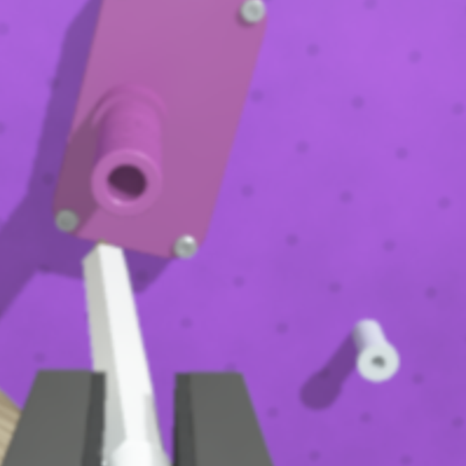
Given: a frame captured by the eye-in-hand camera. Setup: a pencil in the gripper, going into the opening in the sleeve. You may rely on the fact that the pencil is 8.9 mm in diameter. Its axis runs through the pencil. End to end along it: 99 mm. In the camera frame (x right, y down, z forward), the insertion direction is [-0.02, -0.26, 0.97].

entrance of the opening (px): (126, 184)
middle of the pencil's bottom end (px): (101, 240)
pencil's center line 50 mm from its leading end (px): (116, 340)
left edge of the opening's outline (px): (106, 183)
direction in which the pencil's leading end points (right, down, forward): [-0.12, -0.16, 0.98]
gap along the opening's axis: 31 mm
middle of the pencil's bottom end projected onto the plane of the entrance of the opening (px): (107, 185)

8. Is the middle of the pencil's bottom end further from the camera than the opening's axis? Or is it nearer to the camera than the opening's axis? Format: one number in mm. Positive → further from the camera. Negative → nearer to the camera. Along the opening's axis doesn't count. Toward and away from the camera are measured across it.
1

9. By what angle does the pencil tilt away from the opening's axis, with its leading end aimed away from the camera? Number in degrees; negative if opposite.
6

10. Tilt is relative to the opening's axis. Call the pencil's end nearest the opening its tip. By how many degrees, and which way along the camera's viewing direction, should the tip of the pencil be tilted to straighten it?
6° toward the camera

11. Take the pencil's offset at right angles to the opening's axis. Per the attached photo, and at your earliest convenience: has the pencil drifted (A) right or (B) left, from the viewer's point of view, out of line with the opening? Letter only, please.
B

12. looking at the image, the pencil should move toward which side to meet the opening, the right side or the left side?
the right side
